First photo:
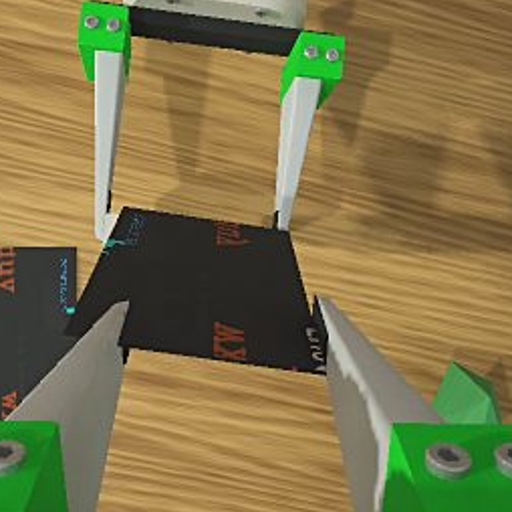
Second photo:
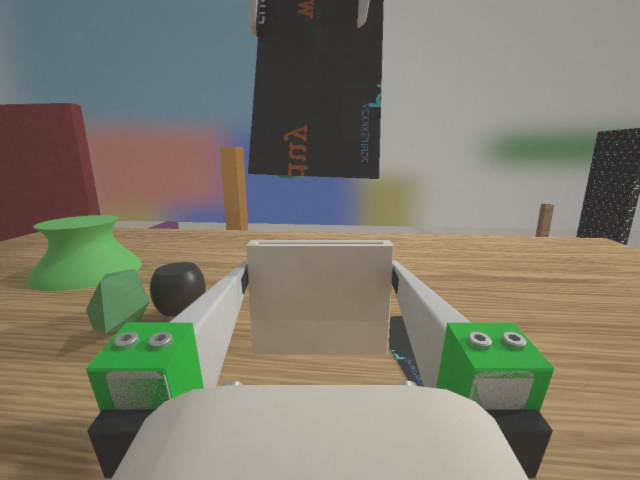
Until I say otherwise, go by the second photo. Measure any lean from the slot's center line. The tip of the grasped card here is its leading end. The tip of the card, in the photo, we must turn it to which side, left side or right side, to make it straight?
right
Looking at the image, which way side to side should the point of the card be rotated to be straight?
Right
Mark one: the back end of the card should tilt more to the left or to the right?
left
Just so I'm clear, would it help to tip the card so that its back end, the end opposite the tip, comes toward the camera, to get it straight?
Yes
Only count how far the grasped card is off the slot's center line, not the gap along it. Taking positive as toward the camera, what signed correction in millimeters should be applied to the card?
-6.7 mm
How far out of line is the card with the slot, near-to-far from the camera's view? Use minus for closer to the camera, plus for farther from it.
-6.7 mm
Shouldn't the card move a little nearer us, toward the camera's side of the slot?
No
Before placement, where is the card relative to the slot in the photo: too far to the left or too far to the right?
It's too far to the left.
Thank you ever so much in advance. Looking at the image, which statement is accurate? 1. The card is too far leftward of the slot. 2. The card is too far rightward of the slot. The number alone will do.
1
